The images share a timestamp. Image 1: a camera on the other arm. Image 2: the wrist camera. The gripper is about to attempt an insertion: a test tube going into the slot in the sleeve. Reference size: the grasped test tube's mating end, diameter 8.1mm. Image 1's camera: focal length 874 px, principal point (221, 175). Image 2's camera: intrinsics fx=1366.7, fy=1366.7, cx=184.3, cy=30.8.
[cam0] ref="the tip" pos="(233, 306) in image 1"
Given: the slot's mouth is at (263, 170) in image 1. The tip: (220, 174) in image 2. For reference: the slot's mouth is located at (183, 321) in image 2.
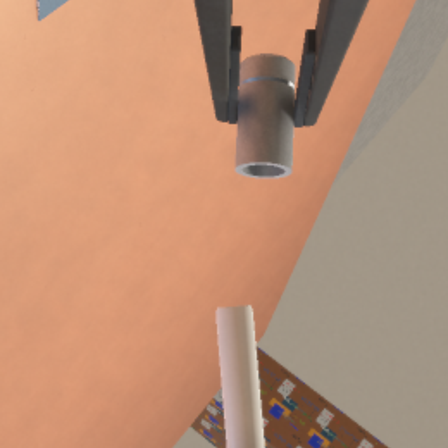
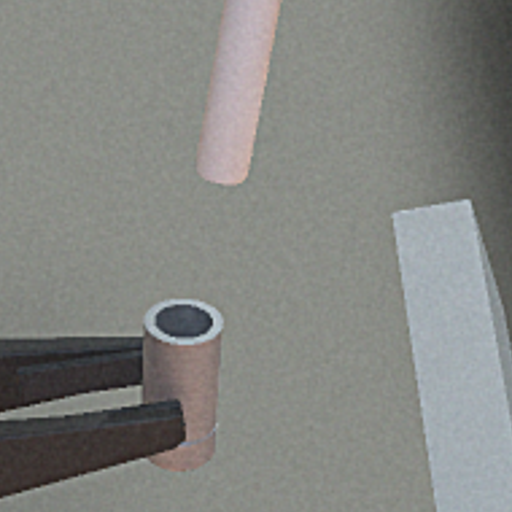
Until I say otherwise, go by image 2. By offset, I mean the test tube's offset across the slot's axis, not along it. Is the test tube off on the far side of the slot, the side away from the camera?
No

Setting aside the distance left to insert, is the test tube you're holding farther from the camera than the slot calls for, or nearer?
Nearer

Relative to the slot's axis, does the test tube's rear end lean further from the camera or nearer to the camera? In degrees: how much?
Further, 8.1°

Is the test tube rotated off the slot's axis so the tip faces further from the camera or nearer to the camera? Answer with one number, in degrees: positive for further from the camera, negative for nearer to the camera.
-8.1

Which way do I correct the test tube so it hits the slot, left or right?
left

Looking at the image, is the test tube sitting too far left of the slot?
No

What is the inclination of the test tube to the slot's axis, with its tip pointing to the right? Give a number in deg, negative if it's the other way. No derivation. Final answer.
-7.0

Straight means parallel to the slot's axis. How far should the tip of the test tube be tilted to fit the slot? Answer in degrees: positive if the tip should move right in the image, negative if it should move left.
+7.0°
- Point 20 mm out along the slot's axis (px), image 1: (259, 259)
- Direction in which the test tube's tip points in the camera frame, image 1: [-0.08, -0.99, 0.15]
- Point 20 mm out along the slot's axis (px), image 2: (188, 213)
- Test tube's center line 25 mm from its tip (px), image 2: (249, 16)
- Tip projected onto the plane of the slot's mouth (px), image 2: (210, 340)
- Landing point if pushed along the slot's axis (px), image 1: (240, 174)

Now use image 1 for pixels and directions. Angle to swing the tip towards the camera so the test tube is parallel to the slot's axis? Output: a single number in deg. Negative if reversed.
-7.5

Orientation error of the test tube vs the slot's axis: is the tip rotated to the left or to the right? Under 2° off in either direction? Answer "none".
Left

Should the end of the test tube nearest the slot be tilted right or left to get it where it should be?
right
